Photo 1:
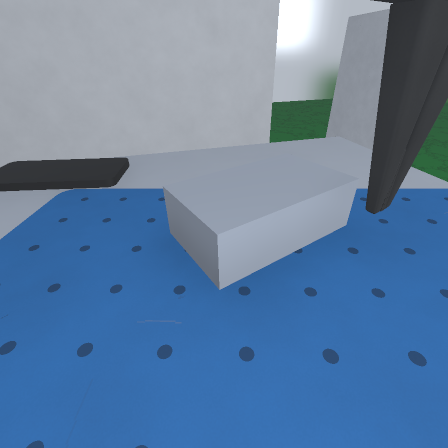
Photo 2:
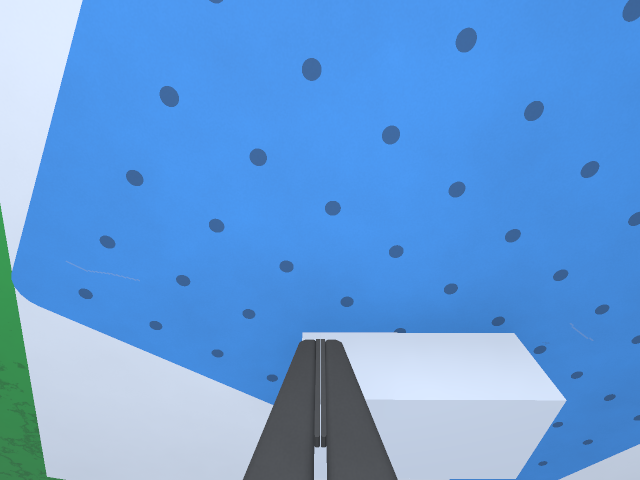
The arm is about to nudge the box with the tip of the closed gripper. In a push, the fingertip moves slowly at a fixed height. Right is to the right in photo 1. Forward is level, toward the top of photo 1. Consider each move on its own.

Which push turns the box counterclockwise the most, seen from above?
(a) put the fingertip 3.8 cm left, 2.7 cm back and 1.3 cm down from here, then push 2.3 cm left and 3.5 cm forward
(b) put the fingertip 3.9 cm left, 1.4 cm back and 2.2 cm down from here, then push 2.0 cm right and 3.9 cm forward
(b)

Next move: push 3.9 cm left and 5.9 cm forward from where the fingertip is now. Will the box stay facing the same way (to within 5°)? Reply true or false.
false

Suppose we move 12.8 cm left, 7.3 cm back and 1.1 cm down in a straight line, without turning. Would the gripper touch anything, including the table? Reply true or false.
false

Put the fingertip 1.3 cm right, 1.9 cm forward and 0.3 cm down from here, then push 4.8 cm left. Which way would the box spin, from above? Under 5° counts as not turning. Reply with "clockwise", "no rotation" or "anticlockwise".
anticlockwise

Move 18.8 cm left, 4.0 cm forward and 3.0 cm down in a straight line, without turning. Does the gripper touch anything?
Yes.

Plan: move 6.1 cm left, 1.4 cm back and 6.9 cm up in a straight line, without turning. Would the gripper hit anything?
No.
